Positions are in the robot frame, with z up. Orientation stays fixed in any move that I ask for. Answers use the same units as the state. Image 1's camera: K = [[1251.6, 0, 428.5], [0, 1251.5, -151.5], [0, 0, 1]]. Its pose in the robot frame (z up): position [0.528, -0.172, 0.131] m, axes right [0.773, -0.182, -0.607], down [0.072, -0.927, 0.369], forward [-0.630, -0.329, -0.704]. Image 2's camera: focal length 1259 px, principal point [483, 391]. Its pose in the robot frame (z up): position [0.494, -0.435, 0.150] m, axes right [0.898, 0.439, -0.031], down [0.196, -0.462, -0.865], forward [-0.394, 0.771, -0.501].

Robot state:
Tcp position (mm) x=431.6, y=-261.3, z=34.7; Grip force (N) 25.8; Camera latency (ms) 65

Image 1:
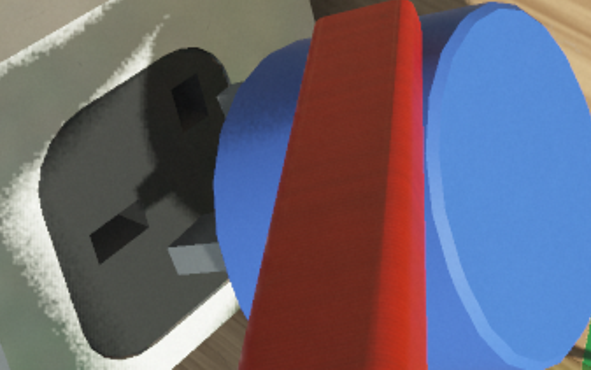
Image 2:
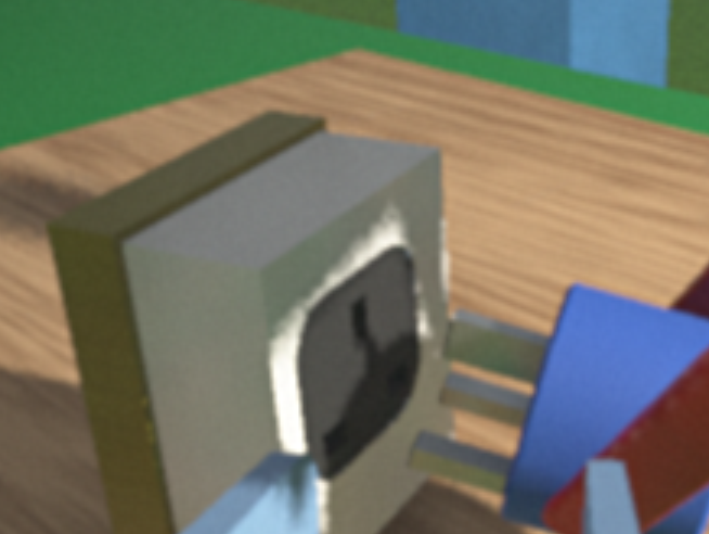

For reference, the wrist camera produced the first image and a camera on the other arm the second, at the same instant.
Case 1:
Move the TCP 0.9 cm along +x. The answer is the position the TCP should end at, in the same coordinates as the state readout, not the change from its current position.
x=440.6, y=-261.3, z=34.7

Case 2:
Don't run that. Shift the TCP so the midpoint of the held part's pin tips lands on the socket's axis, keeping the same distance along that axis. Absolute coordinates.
x=431.6, y=-263.4, z=34.6
